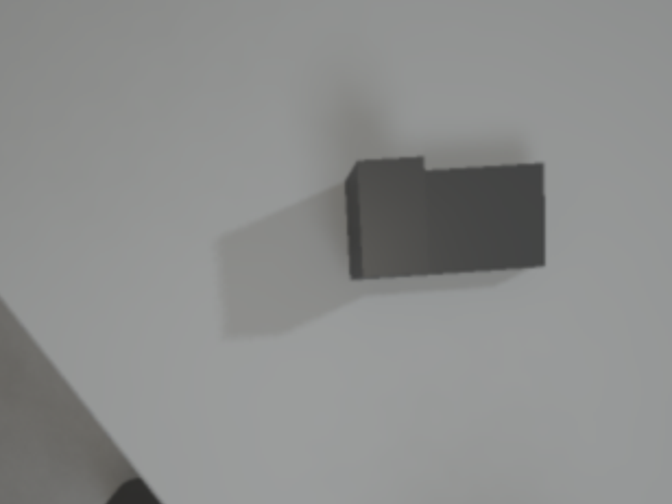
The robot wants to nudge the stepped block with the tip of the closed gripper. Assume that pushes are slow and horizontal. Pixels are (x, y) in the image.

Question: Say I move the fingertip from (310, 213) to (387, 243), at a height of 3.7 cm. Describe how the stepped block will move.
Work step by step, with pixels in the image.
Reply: In the image, it goes mostly right.
The center of mass is at (423, 222). Projected to the push's height, it's at (436, 216).
The push's line passes below the center of mass.
Pushing right, below the center of mass, turns it counterclockwise.
Answer: It slides, and turns counterclockwise by about 15° (seen from above).
